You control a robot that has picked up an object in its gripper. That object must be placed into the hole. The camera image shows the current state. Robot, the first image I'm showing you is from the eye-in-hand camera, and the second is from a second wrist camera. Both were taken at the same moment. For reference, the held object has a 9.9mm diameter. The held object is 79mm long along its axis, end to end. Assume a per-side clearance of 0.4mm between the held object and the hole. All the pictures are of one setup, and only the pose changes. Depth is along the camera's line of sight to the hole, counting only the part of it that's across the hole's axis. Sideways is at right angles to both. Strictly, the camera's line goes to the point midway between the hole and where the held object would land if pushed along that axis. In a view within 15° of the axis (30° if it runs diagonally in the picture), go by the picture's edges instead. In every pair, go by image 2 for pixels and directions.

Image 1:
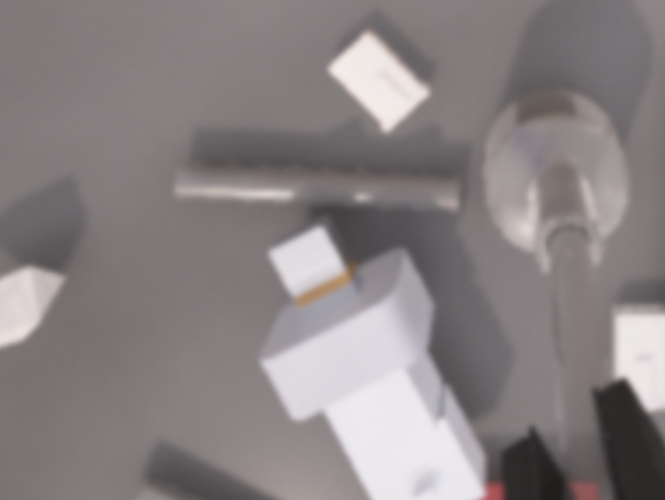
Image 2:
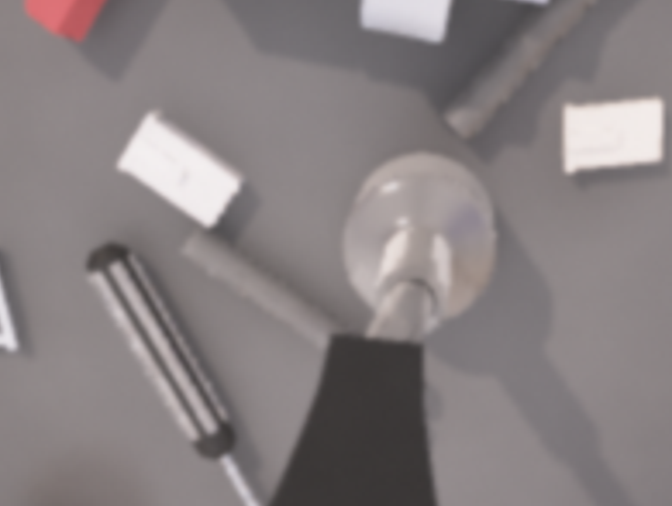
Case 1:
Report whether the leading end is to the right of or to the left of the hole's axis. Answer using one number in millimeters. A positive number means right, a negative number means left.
-0.2
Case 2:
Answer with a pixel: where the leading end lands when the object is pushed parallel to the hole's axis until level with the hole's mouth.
(410, 301)
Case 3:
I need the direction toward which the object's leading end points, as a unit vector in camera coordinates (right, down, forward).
[0.12, -0.35, 0.93]

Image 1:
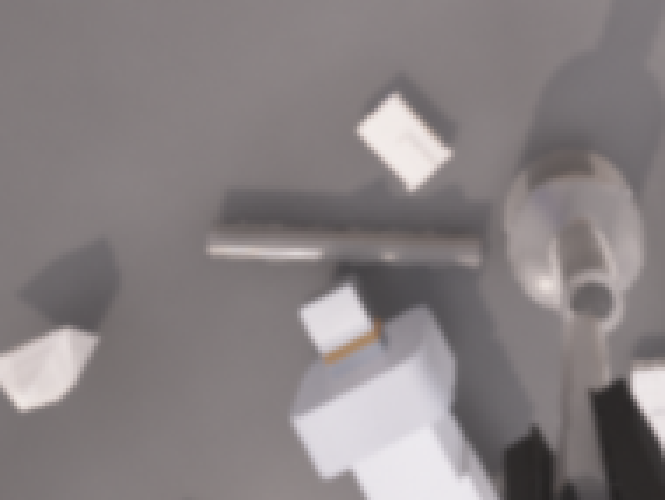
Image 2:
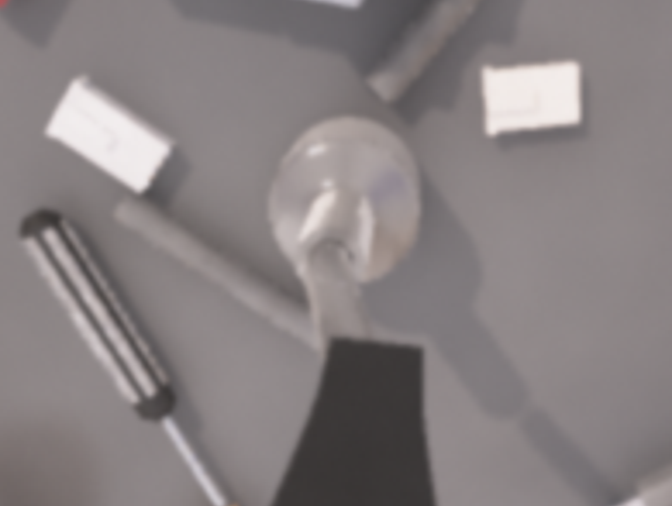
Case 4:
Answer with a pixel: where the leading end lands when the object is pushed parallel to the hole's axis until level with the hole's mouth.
(331, 245)
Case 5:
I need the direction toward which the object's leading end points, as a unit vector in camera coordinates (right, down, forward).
[-0.19, -0.48, 0.86]

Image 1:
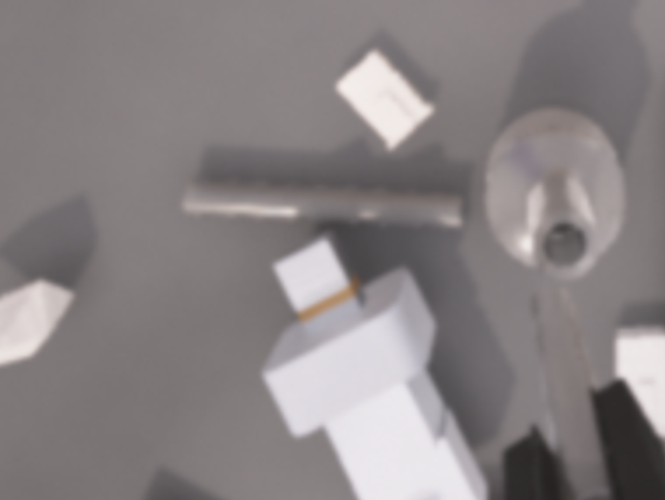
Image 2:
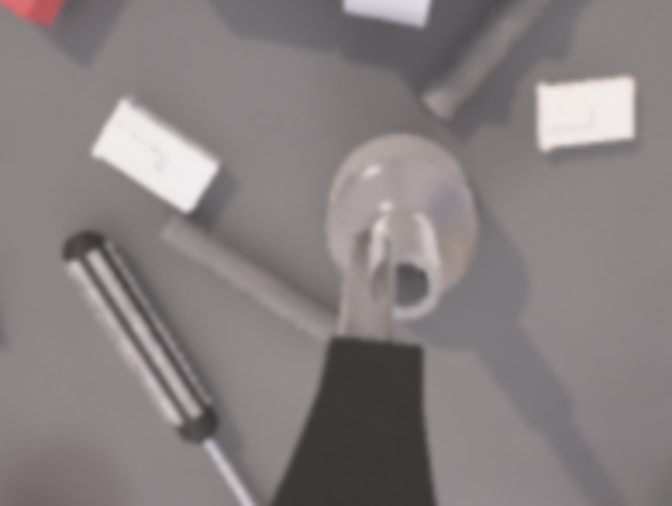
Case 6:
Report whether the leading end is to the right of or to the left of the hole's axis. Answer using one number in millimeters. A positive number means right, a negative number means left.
-7.5
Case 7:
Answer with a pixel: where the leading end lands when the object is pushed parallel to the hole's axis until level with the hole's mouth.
(371, 243)
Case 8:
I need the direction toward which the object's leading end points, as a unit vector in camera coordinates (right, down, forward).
[-0.03, -0.51, 0.86]

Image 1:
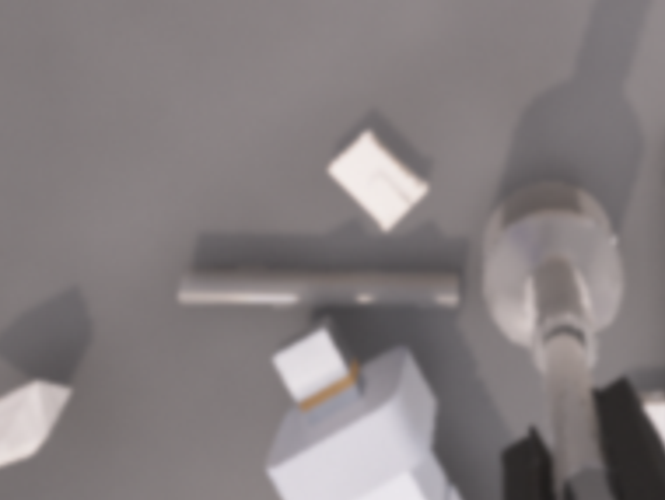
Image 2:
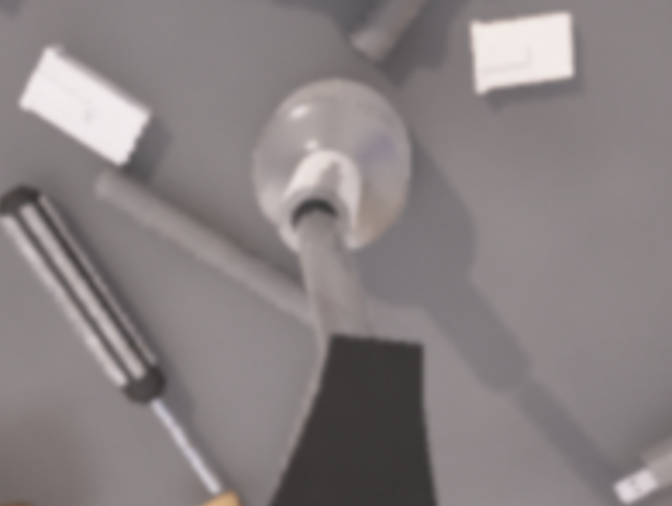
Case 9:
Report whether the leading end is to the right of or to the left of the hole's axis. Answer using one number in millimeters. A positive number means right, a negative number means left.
+1.6
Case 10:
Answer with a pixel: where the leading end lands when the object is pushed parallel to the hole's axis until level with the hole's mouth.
(323, 222)
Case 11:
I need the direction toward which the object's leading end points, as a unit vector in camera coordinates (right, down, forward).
[-0.20, -0.56, 0.80]
